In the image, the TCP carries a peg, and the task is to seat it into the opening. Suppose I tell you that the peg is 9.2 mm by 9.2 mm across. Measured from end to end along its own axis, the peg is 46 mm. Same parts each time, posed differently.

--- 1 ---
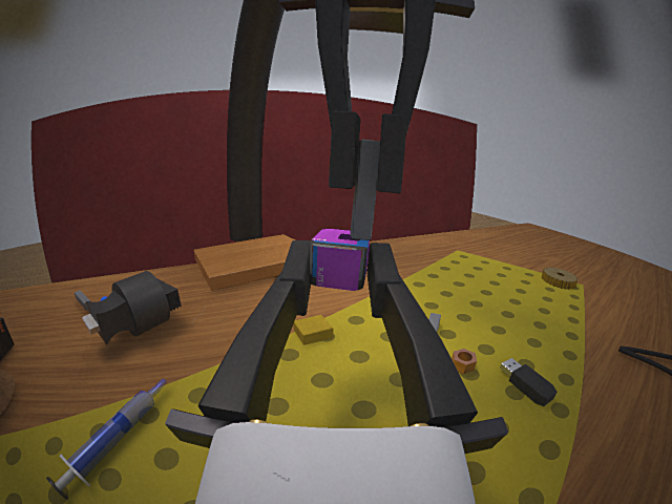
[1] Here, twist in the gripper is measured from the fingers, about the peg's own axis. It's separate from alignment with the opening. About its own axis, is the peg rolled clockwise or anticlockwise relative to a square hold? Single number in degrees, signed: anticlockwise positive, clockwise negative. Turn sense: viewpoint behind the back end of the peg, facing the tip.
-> 13
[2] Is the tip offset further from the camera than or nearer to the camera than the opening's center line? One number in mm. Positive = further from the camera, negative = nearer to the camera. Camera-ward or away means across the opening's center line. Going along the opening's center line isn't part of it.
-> -0.4

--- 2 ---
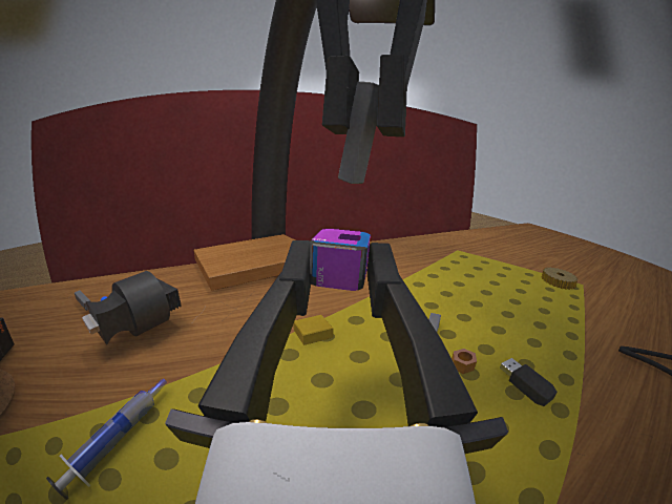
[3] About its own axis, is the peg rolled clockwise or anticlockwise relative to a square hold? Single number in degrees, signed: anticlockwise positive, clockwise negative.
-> -27
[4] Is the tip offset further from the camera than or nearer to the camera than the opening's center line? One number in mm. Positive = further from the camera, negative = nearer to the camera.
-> 0.3
